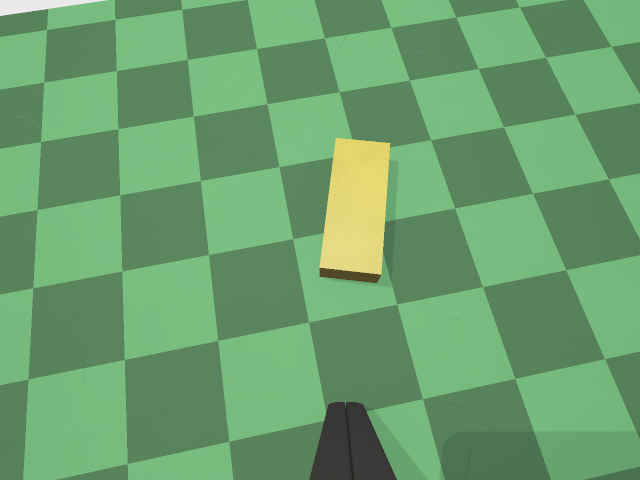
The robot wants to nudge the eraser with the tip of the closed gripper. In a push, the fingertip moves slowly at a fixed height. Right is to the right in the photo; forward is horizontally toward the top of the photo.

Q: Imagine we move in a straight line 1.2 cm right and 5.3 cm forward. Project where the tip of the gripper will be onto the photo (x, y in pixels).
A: (376, 244)

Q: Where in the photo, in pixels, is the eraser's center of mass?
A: (355, 208)

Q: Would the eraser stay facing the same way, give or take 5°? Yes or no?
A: No

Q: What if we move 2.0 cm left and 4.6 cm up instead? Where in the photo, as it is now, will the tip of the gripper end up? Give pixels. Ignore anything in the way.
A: (257, 419)

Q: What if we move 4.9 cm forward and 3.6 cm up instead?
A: (349, 212)
